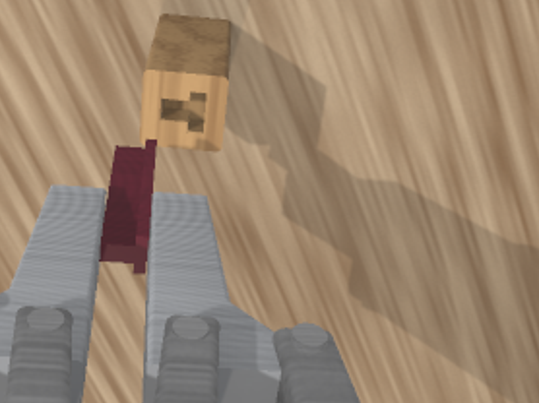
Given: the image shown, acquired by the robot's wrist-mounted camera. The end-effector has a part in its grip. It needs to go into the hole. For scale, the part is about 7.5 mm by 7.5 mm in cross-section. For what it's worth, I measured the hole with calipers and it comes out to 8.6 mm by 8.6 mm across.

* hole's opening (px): (183, 111)
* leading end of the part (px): (135, 155)
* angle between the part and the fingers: 7°
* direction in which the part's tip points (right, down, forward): [-0.02, -0.48, 0.88]

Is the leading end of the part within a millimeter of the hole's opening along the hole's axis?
no
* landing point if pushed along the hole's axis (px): (142, 124)

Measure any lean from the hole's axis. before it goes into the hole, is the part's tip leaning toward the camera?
yes

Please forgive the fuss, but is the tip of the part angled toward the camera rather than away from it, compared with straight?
Yes

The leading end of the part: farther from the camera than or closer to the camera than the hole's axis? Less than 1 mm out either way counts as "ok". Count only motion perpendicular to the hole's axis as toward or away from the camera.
farther

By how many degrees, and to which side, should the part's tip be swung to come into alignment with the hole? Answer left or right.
4 degrees, right

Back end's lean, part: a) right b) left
a
